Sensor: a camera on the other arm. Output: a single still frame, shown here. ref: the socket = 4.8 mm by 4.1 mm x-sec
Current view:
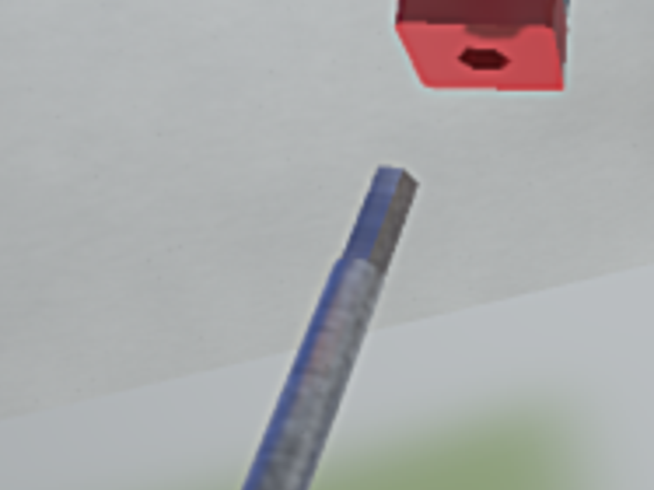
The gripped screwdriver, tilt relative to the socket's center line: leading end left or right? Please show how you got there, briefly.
Leading end at (395, 179)
20 mm back along its center line: (315, 386)
If it were straight, that would be at (367, 422)
The difference has a component of 50.1 px left
At about 13.94 px/mm, that's 50.1 / 13.94 = 3.6 mm
Its back end leans asin(3.6 / 20) = 10° that way, so its leading end points right
So: Right
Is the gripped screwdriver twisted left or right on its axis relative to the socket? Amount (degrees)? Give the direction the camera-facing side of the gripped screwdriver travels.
Can't tell exactly from this view: somewhere between 8° left and 24° right. A closer look or another angle would help.
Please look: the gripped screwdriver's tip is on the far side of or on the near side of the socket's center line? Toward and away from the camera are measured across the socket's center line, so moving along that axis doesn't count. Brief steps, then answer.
Leading end at (395, 179), socket at (483, 59)
Gap along the axis ≈ 10.5 mm
Pushed straight in, it lands at (408, 66)
Its miss has a component of 16.2 px to the far side
Scale that way ≈ 5.04 px/mm
Offset = 16.2 / 5.04 = 3.2 mm
So: Far side
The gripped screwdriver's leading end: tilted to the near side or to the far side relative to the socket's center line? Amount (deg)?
20° to the far side
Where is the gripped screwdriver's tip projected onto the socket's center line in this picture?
(473, 174)
